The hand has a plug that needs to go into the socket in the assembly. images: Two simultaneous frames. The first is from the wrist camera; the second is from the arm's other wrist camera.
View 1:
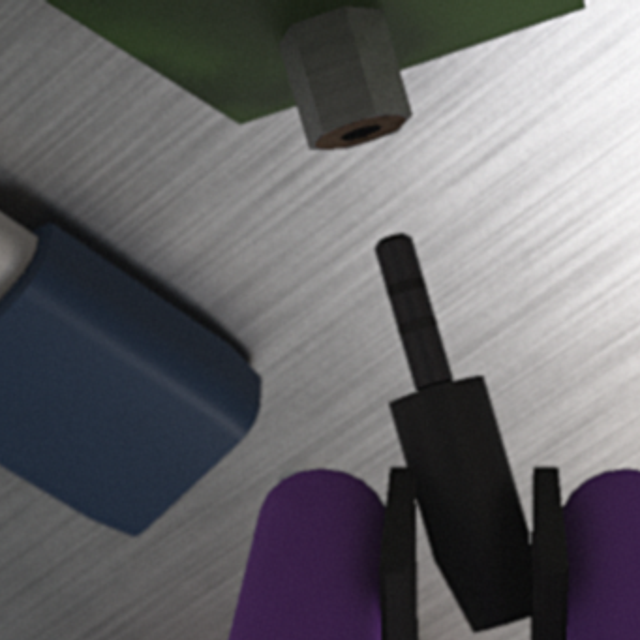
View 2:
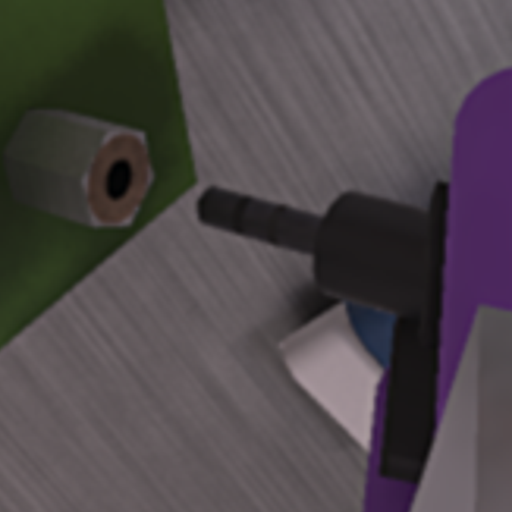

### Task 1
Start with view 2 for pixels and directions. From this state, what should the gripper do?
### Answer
It's lined up and straight, so push it straight in.
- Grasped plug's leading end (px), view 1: (391, 237)
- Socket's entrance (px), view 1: (360, 132)
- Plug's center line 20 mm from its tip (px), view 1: (455, 455)
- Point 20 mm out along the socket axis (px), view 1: (423, 349)
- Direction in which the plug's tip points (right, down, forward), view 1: [-0.28, -0.96, 0.06]
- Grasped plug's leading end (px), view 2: (204, 204)
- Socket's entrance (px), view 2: (118, 179)
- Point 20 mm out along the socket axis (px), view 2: (304, 232)
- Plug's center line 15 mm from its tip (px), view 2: (353, 245)
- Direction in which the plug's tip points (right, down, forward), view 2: [-0.89, -0.15, 0.44]
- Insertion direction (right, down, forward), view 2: [-0.89, -0.15, 0.44]
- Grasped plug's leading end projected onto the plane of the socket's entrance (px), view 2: (118, 179)
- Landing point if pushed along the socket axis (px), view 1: (361, 132)
